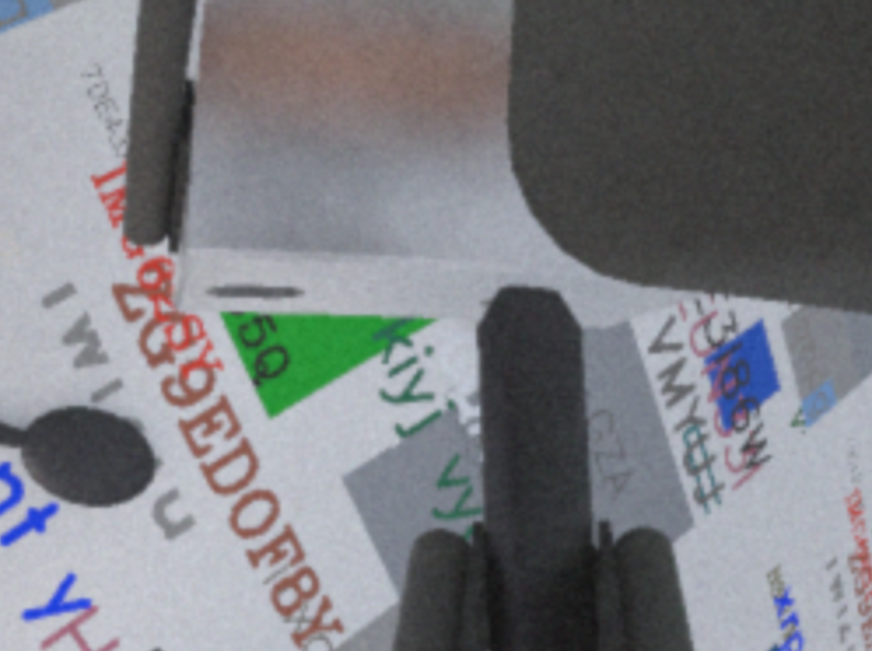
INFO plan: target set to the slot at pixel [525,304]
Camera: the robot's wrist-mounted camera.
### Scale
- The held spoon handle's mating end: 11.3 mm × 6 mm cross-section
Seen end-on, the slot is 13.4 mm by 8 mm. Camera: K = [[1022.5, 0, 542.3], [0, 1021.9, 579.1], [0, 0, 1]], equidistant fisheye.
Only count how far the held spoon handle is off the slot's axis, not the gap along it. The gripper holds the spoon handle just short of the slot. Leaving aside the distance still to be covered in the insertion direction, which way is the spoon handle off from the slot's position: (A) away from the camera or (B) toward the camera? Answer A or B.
B
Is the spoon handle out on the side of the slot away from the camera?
No
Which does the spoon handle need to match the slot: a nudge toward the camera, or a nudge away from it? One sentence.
It needs a nudge away from the camera.
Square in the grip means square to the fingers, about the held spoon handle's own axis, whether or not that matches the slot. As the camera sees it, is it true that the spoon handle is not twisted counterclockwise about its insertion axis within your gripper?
Yes
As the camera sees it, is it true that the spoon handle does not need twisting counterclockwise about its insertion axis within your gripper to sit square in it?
No
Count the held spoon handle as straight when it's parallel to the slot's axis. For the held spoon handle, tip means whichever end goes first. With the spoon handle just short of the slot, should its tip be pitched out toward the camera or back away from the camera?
Out toward the camera
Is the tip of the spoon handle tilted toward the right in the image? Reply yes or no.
no
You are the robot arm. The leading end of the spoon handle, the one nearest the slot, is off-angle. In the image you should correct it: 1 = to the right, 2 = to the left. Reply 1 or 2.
1
